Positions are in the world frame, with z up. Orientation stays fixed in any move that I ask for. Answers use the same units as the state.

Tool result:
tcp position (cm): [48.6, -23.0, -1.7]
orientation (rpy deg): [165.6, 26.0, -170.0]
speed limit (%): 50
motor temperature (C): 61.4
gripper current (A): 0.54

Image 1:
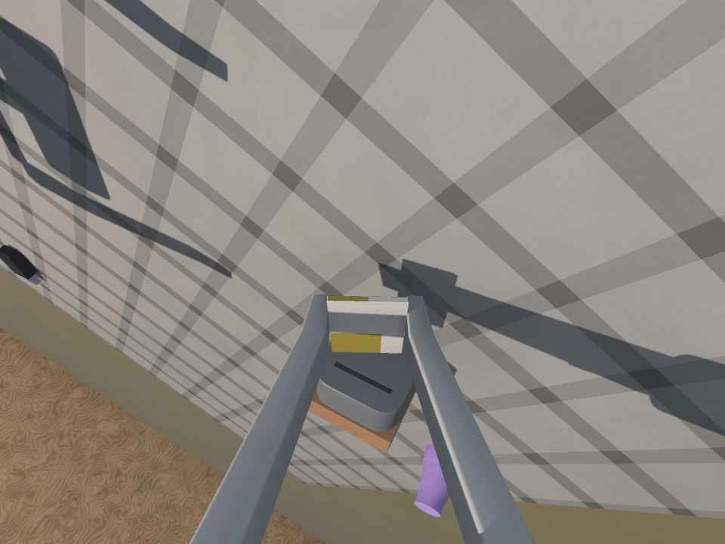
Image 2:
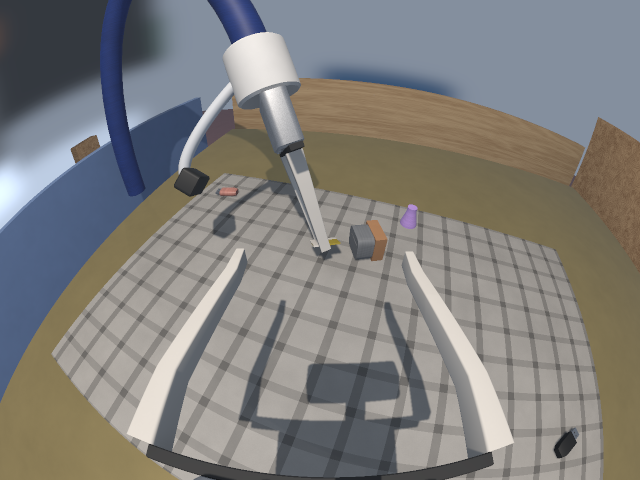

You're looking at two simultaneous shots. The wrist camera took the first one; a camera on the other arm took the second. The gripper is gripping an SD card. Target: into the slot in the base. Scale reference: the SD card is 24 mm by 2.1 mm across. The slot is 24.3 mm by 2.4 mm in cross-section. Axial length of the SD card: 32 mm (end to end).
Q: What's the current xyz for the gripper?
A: [48.6, -23.0, -1.7]
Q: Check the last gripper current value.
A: 0.54 A
